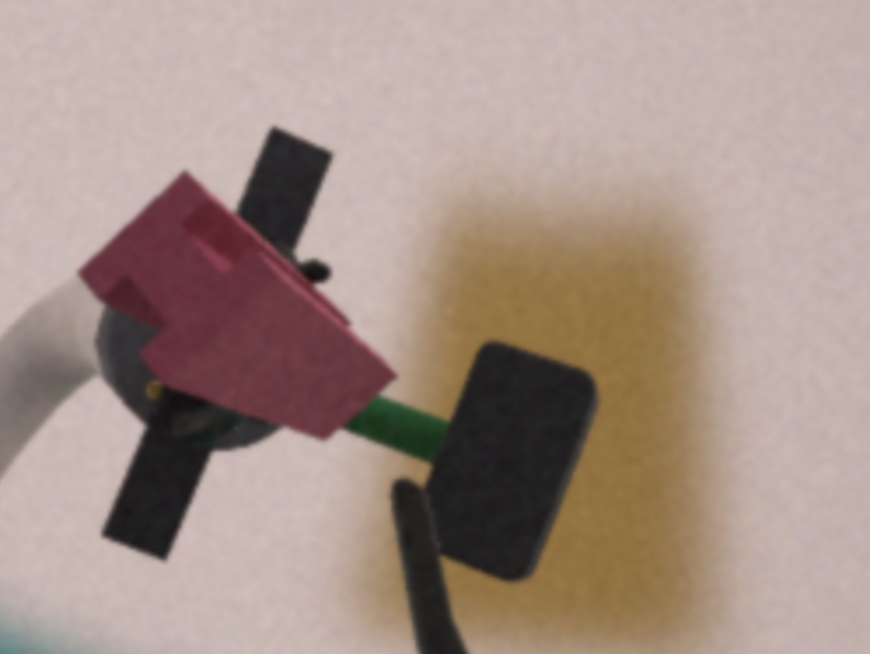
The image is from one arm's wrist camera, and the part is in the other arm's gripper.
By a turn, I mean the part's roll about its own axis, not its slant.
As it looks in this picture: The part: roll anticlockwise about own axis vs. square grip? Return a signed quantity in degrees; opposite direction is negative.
-27
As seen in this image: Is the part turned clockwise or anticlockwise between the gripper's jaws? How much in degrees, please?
27 degrees clockwise
